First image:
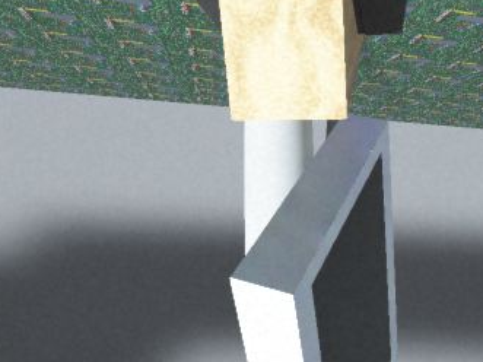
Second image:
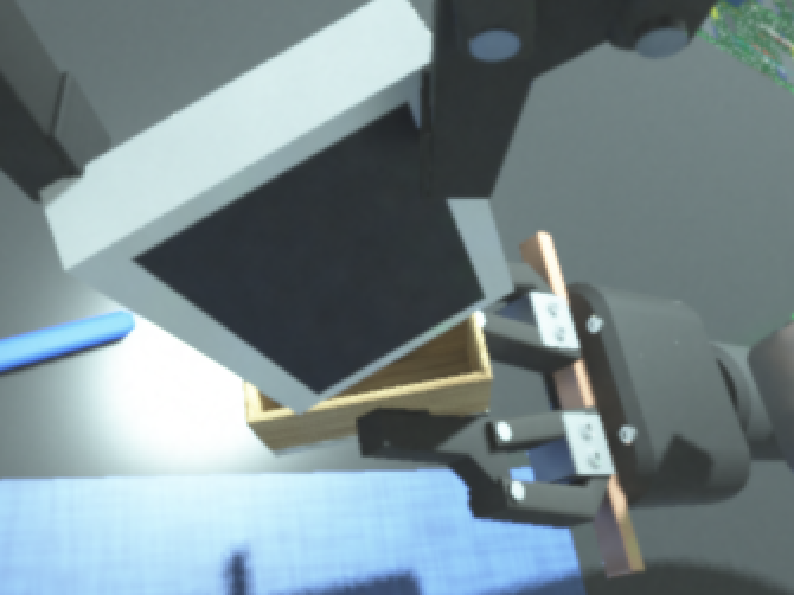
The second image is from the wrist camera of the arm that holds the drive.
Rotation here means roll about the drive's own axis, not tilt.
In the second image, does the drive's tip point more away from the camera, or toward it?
away
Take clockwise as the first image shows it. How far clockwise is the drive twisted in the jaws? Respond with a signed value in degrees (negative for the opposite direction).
27
